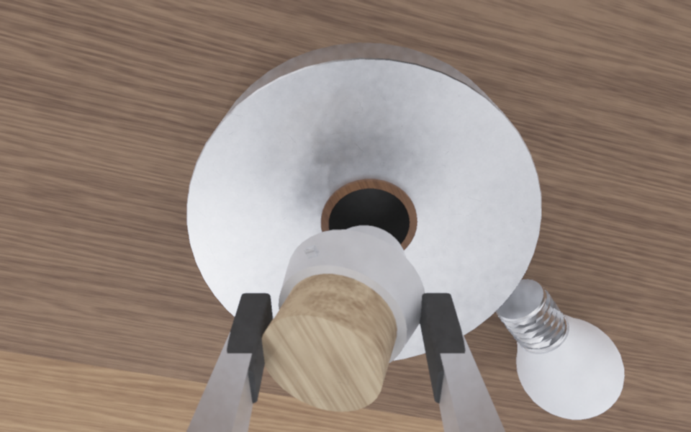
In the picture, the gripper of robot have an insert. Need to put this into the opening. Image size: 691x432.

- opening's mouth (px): x=369, y=224
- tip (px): x=369, y=257
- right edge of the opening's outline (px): x=409, y=221
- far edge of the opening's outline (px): x=371, y=258
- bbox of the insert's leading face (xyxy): [335, 225, 405, 286]
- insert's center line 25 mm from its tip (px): x=351, y=296
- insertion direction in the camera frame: [0.00, -0.50, 0.87]
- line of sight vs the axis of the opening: 31°
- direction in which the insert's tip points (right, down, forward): [0.29, -0.48, 0.83]
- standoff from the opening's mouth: 0.0150 m
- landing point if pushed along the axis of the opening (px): x=368, y=236
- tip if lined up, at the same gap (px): x=370, y=244

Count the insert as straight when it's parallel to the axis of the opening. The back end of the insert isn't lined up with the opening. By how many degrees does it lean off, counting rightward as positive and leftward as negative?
-17°

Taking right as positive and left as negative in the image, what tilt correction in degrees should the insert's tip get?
-17°

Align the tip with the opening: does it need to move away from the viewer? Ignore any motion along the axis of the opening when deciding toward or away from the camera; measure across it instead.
no
